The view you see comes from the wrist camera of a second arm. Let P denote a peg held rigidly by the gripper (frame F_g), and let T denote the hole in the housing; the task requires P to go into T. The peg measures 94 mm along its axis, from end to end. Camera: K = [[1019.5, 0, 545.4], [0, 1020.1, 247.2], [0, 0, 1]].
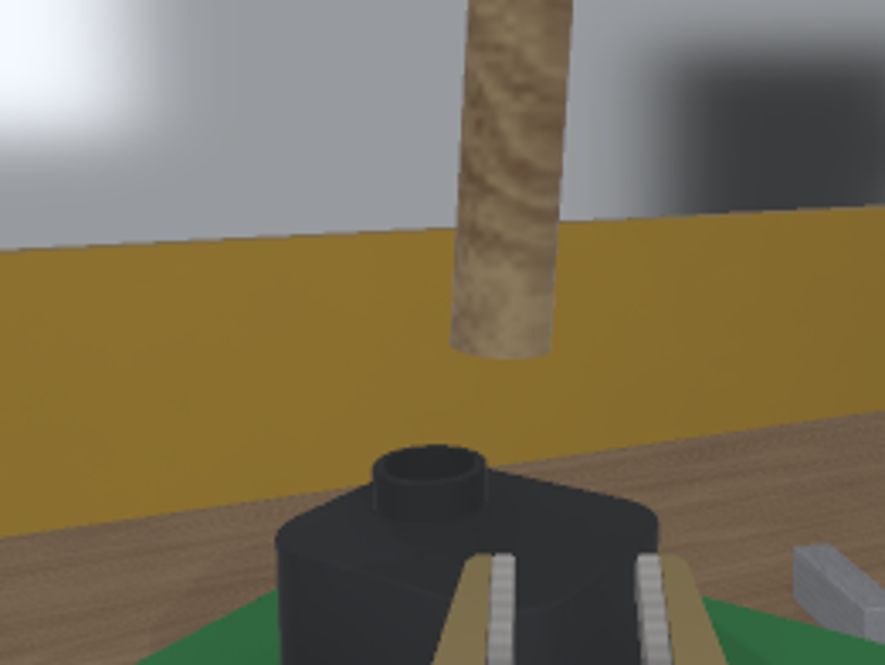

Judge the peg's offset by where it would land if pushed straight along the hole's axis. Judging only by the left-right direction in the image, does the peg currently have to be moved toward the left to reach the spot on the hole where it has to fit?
Yes
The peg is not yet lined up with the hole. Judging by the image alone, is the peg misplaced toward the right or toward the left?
Toward the right
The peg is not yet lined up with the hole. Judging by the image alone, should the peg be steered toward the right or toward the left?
Toward the left
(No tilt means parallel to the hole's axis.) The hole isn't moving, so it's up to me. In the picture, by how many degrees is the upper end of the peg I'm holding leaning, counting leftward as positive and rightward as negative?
-4°
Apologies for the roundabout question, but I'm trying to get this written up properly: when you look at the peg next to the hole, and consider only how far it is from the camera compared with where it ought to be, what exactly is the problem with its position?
It's too close to the camera
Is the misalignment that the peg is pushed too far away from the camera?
No
